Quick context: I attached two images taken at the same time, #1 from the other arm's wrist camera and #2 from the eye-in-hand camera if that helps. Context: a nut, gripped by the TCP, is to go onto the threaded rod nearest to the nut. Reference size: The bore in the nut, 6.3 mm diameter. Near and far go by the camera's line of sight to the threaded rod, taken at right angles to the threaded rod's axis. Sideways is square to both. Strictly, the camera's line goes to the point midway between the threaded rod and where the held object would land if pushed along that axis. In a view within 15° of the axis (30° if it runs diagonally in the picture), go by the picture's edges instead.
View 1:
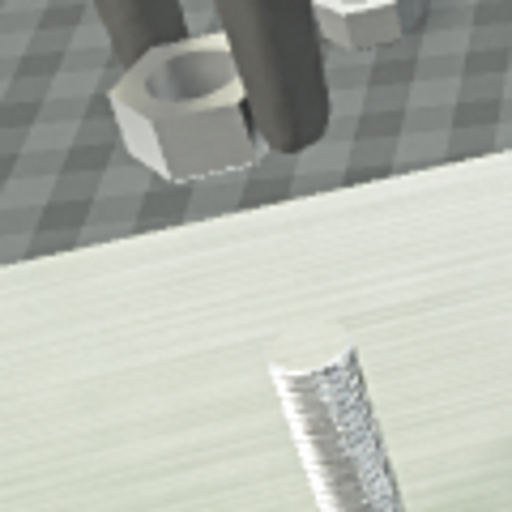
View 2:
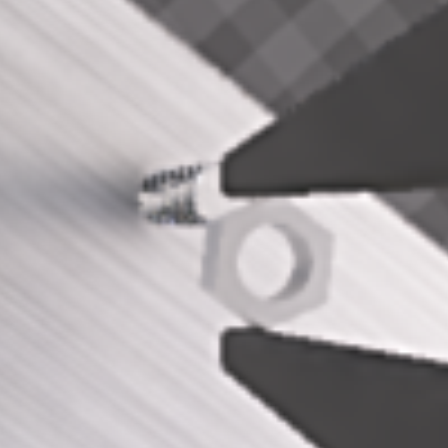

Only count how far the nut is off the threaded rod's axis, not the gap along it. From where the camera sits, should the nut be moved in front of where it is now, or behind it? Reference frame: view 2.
behind
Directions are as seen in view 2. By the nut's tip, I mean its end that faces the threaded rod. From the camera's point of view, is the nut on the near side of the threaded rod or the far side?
The near side.
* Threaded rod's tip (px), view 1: (308, 345)
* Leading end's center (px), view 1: (214, 137)
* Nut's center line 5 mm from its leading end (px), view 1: (194, 75)
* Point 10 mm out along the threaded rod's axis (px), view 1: (270, 230)
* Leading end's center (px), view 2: (257, 261)
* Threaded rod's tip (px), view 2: (225, 193)
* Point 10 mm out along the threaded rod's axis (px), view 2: (257, 192)
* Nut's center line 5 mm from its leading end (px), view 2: (275, 262)
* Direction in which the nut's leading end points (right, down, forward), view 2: [-0.23, 0.00, 0.97]
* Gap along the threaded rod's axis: 14.7 mm
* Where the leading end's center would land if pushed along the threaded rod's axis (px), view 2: (209, 258)
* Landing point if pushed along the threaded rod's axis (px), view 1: (271, 307)
